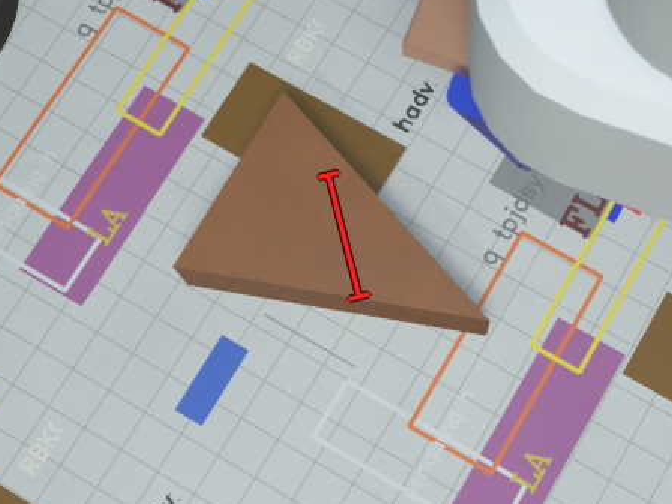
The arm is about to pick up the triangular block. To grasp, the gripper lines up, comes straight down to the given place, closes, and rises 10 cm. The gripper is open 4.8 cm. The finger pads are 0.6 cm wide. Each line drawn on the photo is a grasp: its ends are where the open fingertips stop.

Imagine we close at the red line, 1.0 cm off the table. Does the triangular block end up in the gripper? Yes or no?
No
